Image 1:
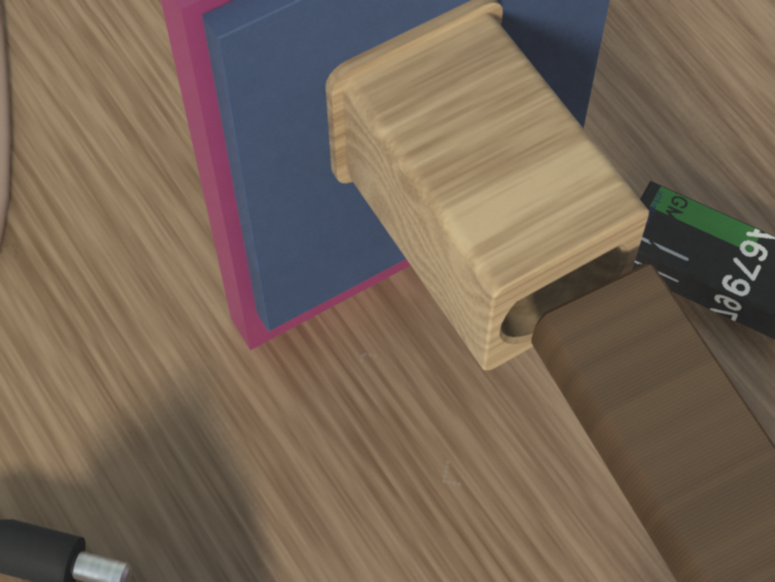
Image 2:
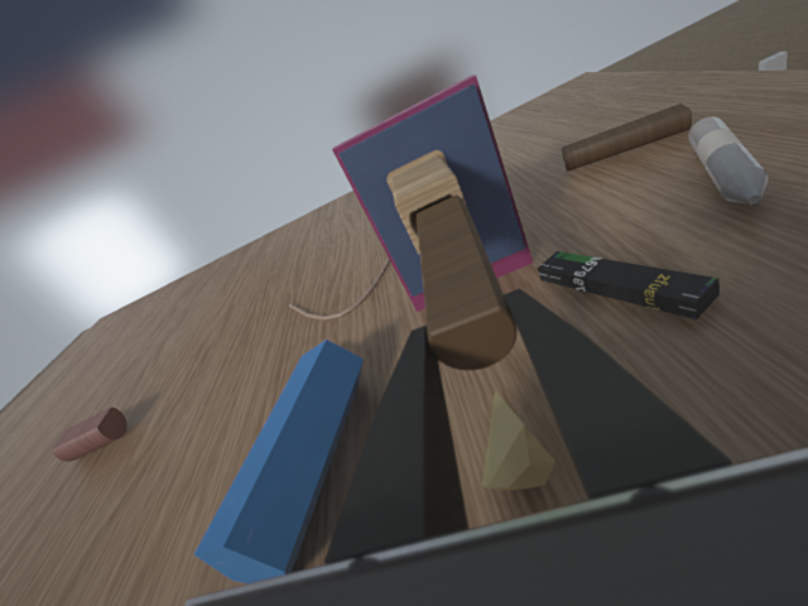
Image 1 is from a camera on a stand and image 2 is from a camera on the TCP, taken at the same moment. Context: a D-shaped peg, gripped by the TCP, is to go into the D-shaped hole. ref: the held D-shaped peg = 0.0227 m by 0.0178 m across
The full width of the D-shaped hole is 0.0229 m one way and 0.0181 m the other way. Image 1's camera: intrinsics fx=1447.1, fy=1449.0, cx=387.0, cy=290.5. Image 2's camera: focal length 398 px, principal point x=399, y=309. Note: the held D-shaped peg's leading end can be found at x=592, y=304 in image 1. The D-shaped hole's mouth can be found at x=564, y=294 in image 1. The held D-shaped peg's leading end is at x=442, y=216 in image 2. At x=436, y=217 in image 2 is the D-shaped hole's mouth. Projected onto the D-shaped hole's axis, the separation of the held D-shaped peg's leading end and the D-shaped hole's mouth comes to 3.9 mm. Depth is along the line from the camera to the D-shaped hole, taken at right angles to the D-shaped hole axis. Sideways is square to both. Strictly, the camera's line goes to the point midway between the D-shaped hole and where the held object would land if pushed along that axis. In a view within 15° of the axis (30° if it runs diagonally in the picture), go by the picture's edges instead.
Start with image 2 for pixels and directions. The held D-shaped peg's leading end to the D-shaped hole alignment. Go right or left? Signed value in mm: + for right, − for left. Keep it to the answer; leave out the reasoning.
-2.5

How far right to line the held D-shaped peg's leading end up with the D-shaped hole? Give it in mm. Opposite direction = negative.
-2.5

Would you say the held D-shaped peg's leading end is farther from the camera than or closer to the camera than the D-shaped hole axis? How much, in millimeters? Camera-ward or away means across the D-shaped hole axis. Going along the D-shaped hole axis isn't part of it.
Closer, 0.6 mm

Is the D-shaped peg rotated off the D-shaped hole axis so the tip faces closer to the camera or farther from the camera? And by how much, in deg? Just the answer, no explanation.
0°
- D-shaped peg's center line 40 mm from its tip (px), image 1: x=731, y=521
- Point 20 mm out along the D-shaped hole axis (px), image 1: x=638, y=394
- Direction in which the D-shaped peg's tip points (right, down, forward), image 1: [-0.45, -0.79, 0.41]
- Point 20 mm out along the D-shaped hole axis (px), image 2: x=443, y=233
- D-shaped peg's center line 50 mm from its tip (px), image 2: x=455, y=270
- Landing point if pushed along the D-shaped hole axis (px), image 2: x=440, y=213
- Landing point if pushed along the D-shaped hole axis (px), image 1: x=578, y=285

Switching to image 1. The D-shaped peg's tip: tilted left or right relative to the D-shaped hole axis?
Right

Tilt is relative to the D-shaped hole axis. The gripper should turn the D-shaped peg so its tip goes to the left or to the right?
So the tip goes to the left.
